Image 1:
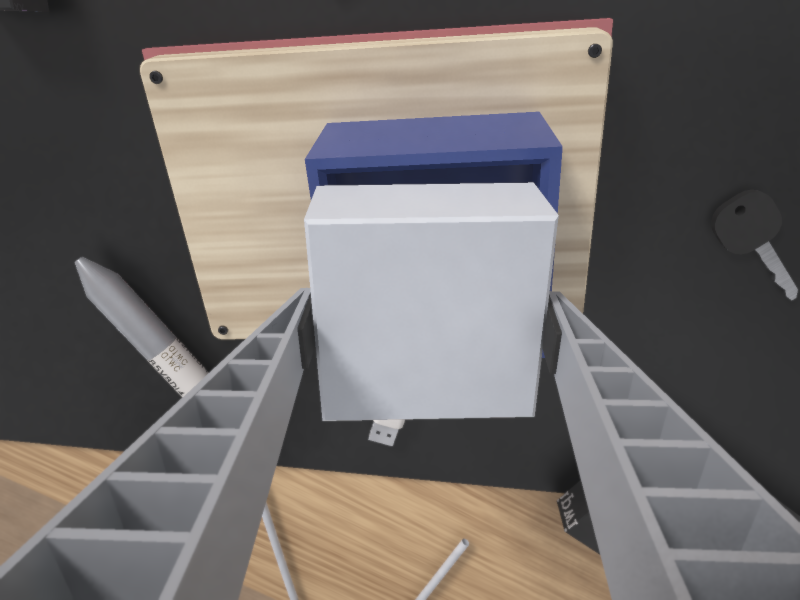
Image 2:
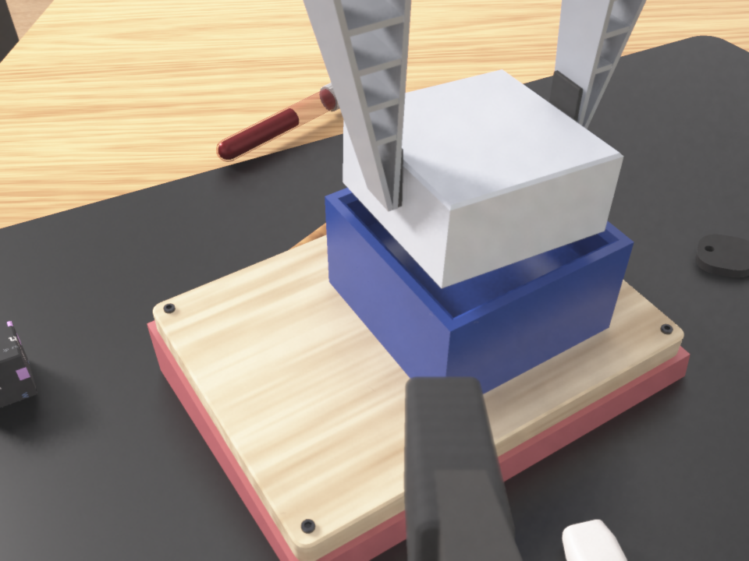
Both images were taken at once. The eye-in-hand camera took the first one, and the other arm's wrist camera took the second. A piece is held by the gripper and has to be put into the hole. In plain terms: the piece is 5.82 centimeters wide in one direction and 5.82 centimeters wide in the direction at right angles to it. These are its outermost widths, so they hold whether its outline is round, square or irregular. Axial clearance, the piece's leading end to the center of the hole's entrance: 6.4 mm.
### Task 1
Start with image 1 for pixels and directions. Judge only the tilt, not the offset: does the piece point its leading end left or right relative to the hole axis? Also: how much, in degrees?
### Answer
4 deg left

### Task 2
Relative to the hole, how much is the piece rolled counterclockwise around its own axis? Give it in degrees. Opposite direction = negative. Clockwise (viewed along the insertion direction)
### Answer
-3

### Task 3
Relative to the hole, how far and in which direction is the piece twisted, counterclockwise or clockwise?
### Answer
It's twisted 3° clockwise.

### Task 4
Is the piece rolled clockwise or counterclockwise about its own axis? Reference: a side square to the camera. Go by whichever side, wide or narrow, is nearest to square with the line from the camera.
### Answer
clockwise

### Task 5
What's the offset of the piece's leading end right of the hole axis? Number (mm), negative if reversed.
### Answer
-3

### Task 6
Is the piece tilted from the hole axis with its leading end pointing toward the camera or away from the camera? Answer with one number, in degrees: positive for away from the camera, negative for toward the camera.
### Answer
+3
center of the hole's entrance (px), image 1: (436, 267)
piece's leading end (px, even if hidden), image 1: (424, 280)
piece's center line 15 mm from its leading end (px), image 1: (427, 304)
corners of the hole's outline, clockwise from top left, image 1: (325, 176), (542, 166), (531, 345), (348, 350)
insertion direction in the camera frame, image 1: [0.05, -0.51, 0.86]
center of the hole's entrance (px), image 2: (475, 218)
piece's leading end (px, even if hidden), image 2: (469, 208)
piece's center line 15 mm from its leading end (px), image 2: (474, 167)
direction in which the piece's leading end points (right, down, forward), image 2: [-0.03, 0.76, 0.65]
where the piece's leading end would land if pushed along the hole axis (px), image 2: (468, 223)
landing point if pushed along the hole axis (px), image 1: (424, 270)

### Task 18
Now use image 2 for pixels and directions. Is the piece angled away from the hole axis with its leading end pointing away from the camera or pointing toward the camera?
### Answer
toward

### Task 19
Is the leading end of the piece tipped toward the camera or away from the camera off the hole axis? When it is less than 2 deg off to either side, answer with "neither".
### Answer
toward

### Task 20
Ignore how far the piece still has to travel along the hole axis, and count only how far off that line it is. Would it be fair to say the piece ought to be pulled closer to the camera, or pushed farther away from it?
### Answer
pushed

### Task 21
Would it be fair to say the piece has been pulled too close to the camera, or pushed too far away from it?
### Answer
pulled

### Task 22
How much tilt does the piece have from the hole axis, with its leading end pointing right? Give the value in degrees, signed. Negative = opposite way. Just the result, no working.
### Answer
-1
